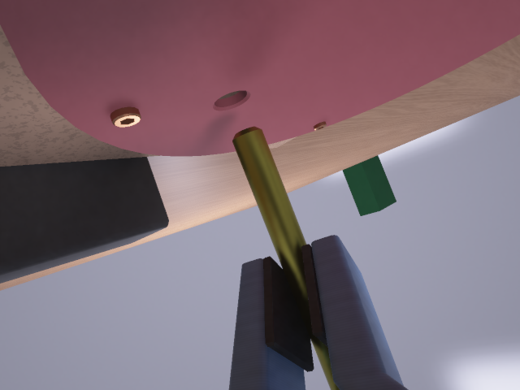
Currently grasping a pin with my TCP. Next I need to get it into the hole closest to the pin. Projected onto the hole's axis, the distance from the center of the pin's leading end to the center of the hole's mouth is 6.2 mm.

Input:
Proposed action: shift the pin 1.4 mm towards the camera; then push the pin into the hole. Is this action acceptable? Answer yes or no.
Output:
No. Swing the pin's back end 7° towards the camera, pivoting on its tip. Then make that move, and guide it straight in.
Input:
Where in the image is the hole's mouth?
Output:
(231, 101)
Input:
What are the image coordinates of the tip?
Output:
(245, 130)
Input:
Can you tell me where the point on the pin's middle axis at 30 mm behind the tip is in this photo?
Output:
(298, 266)
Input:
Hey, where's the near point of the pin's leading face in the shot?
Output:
(244, 129)
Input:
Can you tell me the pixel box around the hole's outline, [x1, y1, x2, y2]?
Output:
[215, 91, 248, 109]
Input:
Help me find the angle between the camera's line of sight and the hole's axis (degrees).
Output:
68°
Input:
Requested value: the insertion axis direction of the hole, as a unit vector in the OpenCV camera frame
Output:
[-0.35, -0.94, 0.07]
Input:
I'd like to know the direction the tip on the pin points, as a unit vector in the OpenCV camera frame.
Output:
[-0.37, -0.93, -0.05]
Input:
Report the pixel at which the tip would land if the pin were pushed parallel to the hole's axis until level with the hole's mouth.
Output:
(234, 102)
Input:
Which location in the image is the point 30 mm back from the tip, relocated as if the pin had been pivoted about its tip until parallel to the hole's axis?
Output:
(297, 271)
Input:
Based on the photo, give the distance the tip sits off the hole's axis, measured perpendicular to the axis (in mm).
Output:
1.5 mm
